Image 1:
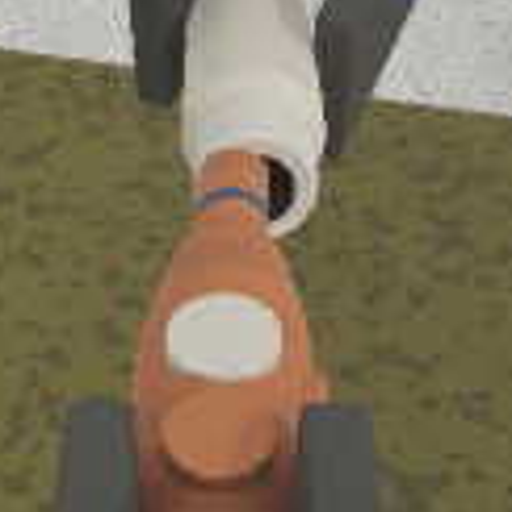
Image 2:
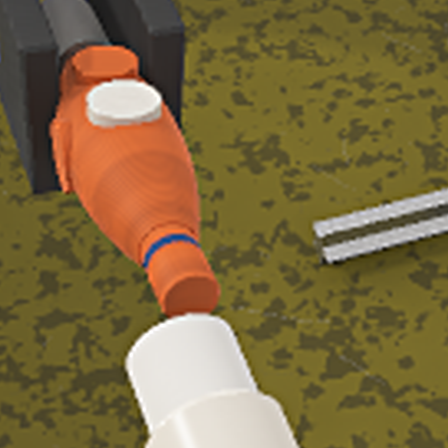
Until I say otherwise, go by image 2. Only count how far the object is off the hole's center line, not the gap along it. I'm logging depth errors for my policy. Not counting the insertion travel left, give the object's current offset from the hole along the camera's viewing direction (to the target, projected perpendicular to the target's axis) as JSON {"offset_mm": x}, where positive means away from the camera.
{"offset_mm": -2.9}
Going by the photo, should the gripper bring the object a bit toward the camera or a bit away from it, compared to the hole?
A bit away from the camera, 2.9 mm.
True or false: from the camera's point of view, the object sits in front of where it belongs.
True
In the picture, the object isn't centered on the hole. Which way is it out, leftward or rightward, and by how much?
Rightward, 3.2 mm
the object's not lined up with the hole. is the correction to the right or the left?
to the left
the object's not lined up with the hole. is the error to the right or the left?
to the right
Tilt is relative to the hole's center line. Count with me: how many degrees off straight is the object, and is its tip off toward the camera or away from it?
12 degrees, toward the camera.
